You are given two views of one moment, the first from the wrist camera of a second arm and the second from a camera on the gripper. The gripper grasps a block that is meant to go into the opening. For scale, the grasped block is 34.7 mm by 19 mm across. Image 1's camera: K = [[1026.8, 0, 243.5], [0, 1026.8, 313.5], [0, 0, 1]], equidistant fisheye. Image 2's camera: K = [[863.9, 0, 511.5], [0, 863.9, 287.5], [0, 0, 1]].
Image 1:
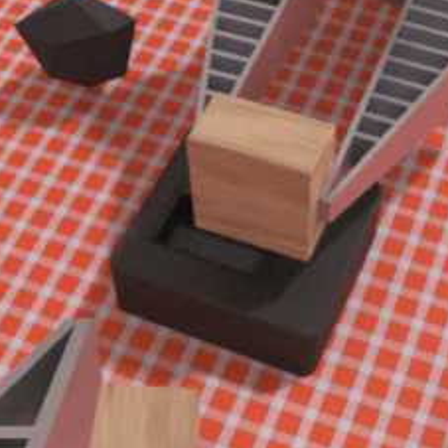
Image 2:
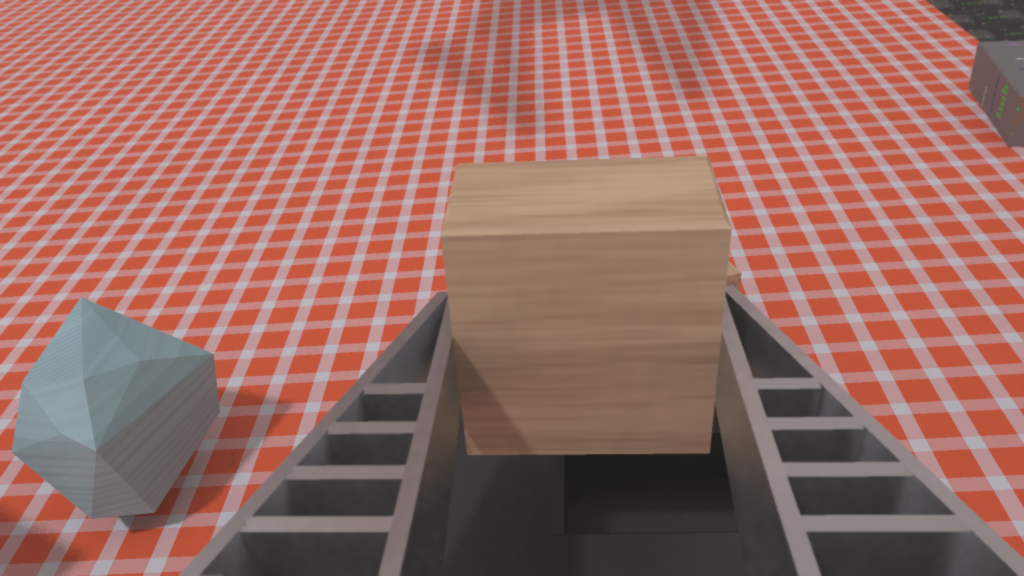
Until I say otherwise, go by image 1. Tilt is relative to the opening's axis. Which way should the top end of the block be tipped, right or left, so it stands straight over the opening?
It should be tipped right.

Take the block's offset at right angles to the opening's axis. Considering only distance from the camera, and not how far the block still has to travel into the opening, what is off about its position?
It is too close to the camera

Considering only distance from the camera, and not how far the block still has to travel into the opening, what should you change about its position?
Move it farther from the camera

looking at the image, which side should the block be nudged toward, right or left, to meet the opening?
left

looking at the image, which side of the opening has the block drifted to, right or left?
right
